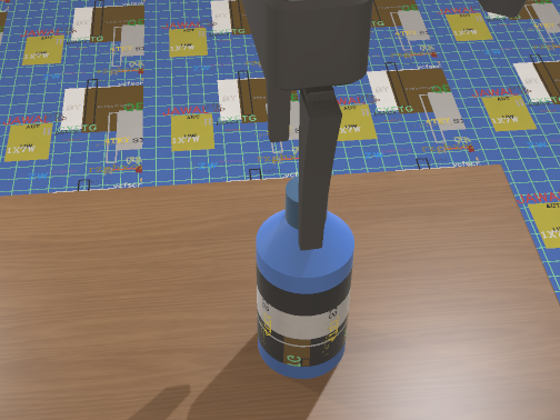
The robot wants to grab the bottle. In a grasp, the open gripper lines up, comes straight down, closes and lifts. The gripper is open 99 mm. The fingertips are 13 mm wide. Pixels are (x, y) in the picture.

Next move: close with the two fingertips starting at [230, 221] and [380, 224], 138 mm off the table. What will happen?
It's held firmly, and lifts cleanly.
